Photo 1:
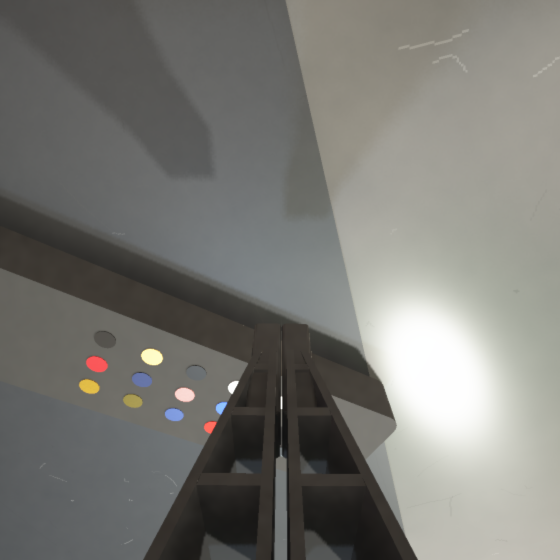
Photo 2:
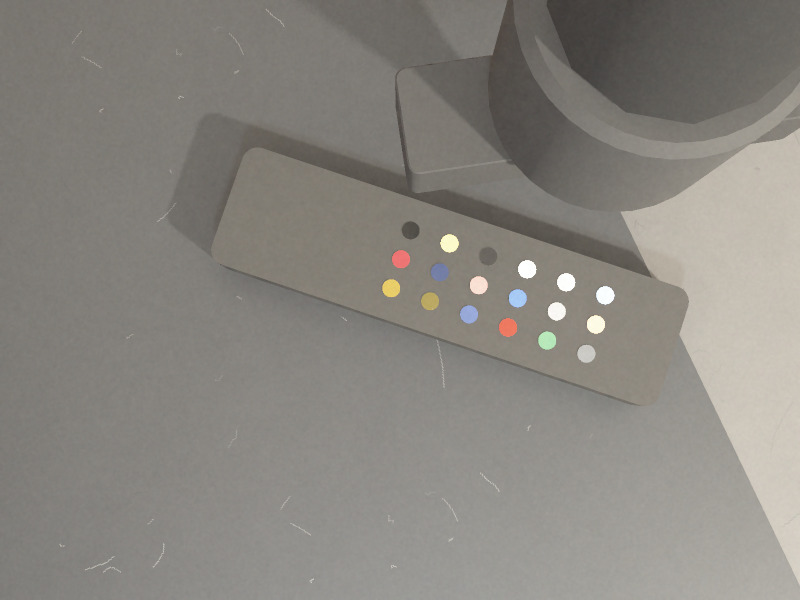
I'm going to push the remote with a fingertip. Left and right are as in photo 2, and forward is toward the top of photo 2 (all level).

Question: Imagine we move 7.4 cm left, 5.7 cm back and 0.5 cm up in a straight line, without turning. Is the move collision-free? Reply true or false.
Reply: true
